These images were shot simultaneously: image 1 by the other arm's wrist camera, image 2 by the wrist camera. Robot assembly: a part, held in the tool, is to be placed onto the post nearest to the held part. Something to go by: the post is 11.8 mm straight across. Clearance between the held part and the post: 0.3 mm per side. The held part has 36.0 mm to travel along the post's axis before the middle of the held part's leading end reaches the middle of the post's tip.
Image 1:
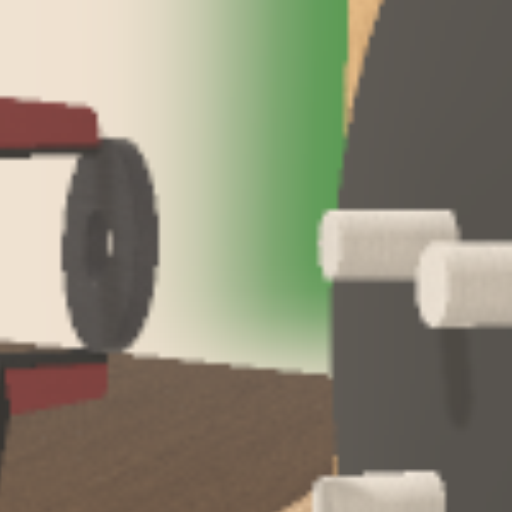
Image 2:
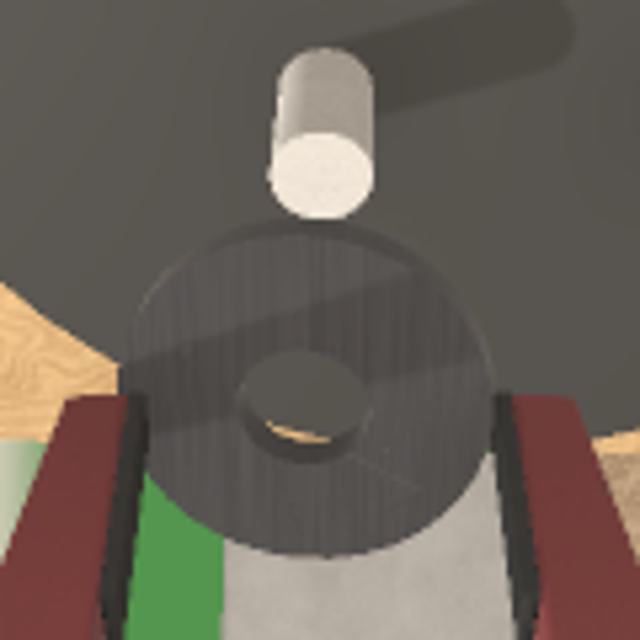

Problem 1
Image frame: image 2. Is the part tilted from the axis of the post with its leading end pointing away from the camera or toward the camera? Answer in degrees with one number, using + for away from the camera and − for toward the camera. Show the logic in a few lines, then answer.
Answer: Leading end at [308, 386]
10 mm back along its center line: [295, 443]
If it were straight, that would be at [304, 458]
The difference has a component of 13.2 px toward the camera
At about 8.18 px/mm, that's 13.2 / 8.18 = 1.6 mm
Its tail end leans asin(1.6 / 10) = 9° that way, so its leading end points away from the camera
Final answer: 9
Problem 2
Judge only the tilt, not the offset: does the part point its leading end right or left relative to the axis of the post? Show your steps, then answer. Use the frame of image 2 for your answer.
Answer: Leading end at [308, 386]
10 mm back along its center line: [295, 443]
If it were straight, that would be at [304, 458]
The difference has a component of 9.5 px left
At about 11.21 px/mm, that's 9.5 / 11.21 = 0.8 mm
Its tail end leans asin(0.8 / 10) = 5° that way, so its leading end points right
Final answer: right
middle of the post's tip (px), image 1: [329, 245]
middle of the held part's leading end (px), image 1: [119, 246]
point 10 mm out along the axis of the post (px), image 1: [272, 246]
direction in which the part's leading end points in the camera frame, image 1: [0.90, -0.02, 0.44]
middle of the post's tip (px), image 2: [321, 176]
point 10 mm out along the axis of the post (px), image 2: [318, 224]
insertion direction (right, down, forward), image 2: [0.03, -0.70, 0.72]
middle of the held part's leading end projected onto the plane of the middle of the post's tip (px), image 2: [319, 184]
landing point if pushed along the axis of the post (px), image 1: [327, 243]
